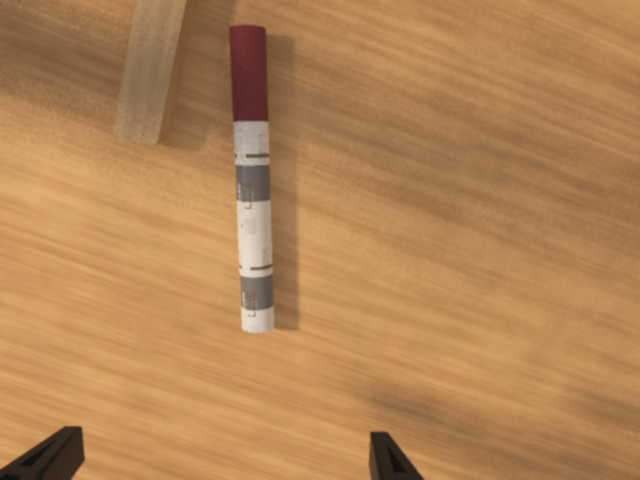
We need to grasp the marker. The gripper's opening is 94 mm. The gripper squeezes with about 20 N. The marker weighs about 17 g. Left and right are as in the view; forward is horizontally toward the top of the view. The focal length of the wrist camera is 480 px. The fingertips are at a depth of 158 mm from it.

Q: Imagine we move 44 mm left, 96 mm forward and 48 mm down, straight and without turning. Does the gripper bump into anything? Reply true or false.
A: false

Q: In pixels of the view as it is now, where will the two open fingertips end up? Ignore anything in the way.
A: [1, 143] and [246, 149]

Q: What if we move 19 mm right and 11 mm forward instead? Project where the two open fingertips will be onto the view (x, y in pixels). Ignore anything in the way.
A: [138, 412] and [427, 417]
